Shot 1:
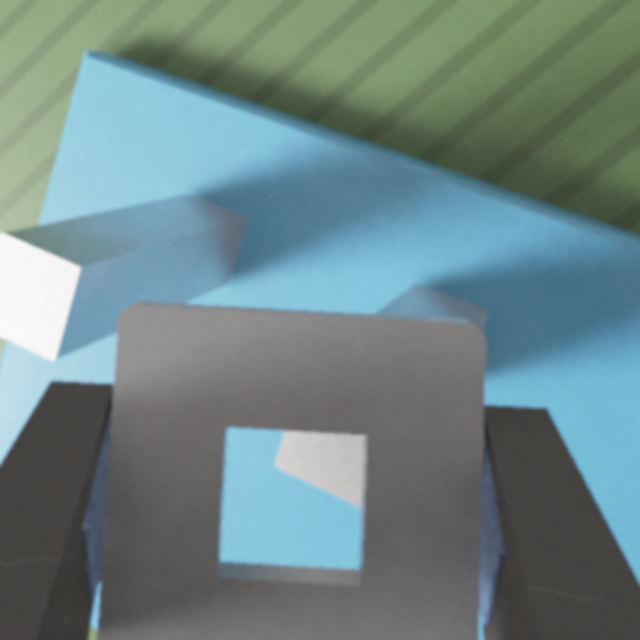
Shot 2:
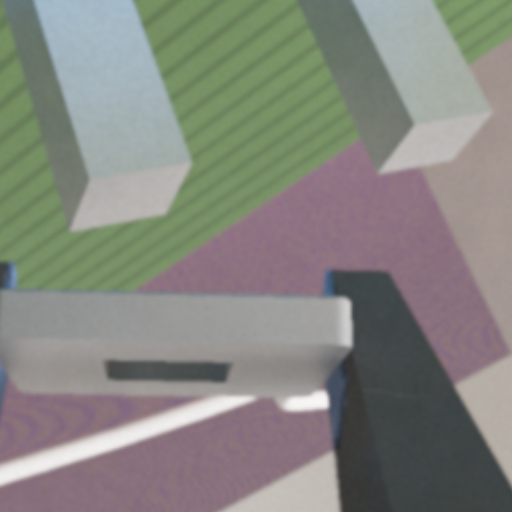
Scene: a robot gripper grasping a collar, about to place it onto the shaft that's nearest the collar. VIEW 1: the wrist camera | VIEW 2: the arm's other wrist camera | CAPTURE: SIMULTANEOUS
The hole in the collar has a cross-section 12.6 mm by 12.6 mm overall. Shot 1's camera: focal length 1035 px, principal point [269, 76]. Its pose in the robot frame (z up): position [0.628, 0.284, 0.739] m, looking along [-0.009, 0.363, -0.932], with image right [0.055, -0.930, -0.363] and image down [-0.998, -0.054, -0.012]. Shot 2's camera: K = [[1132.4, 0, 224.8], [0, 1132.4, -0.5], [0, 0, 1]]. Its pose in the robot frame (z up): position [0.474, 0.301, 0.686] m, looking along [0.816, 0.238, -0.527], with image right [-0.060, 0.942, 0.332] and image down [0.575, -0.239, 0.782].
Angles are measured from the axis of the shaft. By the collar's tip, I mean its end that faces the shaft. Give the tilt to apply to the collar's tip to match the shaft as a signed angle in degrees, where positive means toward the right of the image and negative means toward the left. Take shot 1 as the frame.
+19.9°
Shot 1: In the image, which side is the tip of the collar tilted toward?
Left
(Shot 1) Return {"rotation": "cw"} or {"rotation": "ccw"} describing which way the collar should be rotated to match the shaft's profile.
{"rotation": "cw"}
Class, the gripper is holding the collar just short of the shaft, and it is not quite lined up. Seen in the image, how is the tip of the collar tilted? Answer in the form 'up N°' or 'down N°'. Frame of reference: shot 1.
down 6.8°
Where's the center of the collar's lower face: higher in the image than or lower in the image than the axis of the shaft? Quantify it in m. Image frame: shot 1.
0.000 m
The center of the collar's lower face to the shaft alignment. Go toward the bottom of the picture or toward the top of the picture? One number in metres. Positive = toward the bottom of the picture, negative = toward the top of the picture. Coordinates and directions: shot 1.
0.000
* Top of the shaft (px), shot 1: [339, 439]
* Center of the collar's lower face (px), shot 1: [292, 493]
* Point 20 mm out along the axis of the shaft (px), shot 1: [270, 510]
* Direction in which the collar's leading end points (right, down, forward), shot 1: [0.02, 0.13, 0.99]
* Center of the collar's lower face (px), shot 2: [168, 328]
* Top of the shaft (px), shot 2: [129, 197]
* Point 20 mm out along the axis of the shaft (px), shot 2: [186, 371]
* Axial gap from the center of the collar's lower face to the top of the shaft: 0.015 m
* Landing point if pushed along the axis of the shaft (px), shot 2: [126, 198]
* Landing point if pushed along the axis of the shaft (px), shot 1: [342, 440]
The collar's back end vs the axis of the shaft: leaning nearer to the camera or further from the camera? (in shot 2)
Further
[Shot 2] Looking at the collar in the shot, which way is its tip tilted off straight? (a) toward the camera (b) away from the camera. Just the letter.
a
